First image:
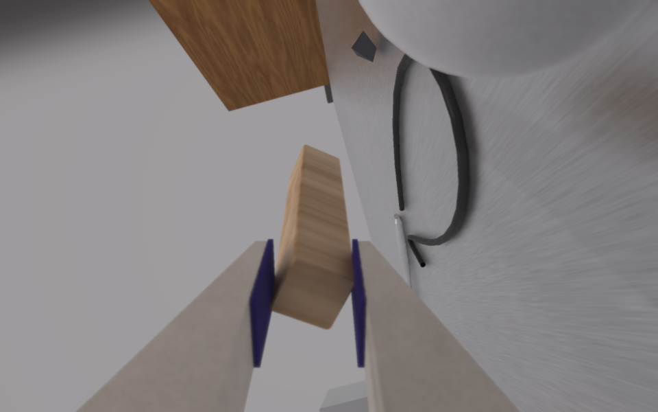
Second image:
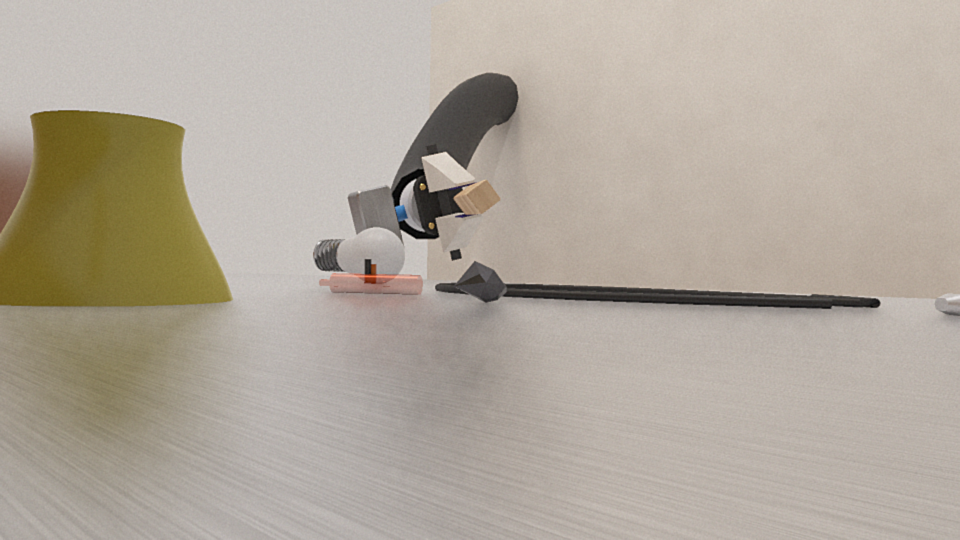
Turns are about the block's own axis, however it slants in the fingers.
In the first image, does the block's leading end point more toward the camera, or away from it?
Away
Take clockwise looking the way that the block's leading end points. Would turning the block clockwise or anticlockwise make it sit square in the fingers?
Anticlockwise
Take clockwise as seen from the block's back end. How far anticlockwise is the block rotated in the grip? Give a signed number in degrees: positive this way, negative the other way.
-24
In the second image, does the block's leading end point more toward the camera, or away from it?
Toward
